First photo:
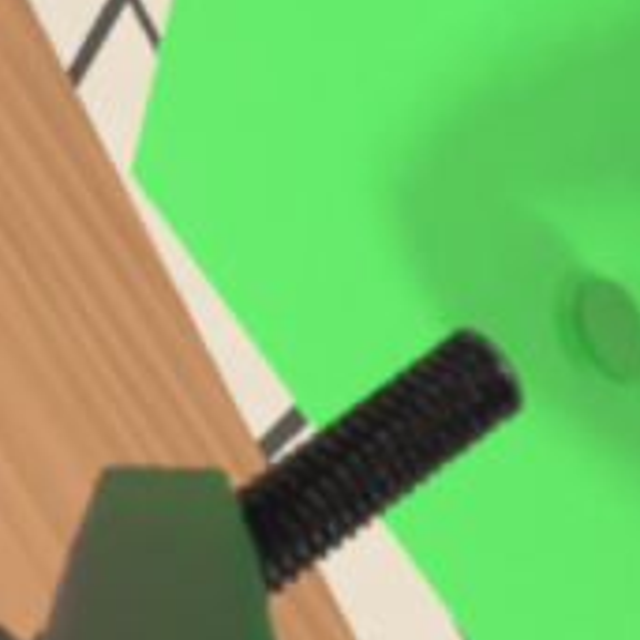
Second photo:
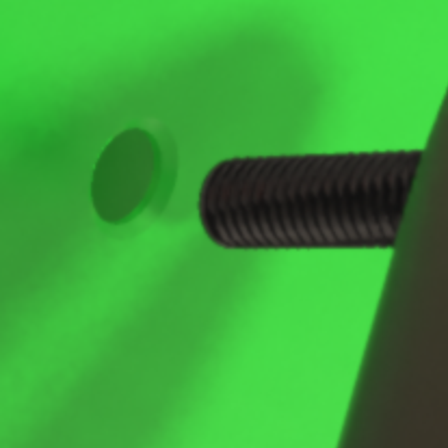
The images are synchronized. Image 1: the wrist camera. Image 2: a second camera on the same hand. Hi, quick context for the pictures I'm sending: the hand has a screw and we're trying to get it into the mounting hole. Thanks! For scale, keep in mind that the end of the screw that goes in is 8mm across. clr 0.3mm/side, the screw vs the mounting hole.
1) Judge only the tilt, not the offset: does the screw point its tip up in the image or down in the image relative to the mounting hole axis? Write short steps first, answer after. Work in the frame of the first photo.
Tip at (489, 369)
20 mm back along its center line: (279, 524)
If it were straight, that would be at (267, 465)
The difference has a component of 59.6 px down in the image
At about 14.55 px/mm, that's 59.6 / 14.55 = 4.1 mm
Its back end leans asin(4.1 / 20) = 12° that way, so its tip points up in the image
Final answer: Up

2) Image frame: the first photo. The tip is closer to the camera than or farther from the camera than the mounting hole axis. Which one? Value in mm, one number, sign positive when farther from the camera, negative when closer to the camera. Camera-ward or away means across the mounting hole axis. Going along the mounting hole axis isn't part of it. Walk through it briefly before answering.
The first photo: tip at (489, 369), mounting hole at (602, 334)
The second photo: tip at (229, 203), mounting hole at (134, 178)
Let g be the gap along the axis, d the offset away from the first photo's camera, and s the offset downward in the first photo
s ≈ -0.9 mm
In the first photo it looks 8.5 mm out along the axis: 0.81 g + 0.59 d = 8.5
In the second photo it looks -0.2 mm across the axis (down is positive): -0.96 d - 0.27 s = -0.2
Solving: g = 10.2 mm, d = 0.5 mm
Final answer: +0.5

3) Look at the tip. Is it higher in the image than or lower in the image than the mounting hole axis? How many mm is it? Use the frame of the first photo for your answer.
Higher, 0.9 mm

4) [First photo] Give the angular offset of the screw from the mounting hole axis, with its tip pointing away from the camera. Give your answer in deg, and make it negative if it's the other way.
-9

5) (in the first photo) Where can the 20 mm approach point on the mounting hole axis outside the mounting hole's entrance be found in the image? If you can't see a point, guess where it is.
(393, 425)

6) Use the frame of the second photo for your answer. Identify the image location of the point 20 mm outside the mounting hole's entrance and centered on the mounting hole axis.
(309, 228)

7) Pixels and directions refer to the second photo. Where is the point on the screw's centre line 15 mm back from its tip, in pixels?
(357, 200)

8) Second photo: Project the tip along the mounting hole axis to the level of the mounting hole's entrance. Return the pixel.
(143, 178)

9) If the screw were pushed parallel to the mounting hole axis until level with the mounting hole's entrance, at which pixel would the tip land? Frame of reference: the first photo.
(593, 325)
